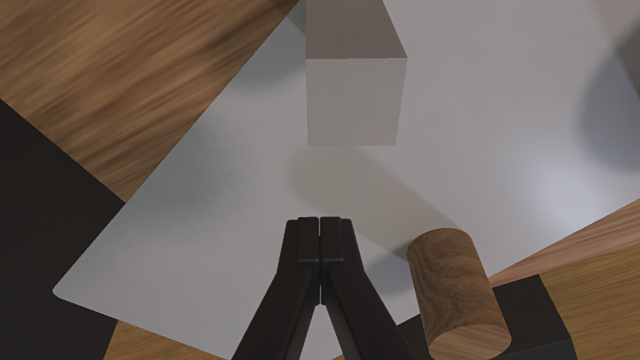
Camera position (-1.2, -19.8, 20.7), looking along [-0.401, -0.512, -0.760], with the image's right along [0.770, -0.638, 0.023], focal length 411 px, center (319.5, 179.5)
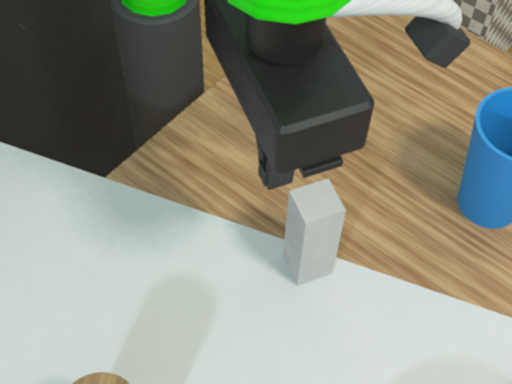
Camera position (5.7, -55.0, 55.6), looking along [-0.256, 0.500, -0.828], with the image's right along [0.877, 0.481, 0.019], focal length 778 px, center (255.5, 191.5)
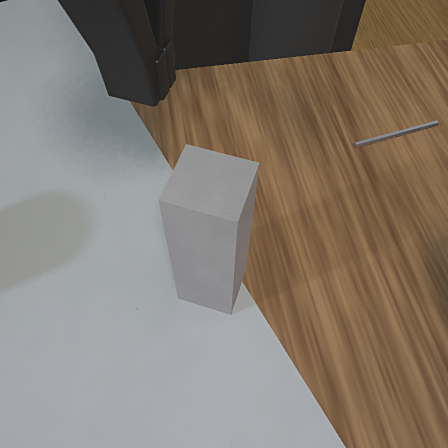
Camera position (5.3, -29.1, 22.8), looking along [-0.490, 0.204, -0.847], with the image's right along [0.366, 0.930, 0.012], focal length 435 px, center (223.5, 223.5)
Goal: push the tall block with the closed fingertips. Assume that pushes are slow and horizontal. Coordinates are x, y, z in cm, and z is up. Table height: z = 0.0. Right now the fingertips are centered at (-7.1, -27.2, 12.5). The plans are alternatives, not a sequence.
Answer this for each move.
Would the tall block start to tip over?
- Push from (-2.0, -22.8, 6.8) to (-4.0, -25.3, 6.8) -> Yes
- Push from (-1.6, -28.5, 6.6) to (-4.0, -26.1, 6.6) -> Yes
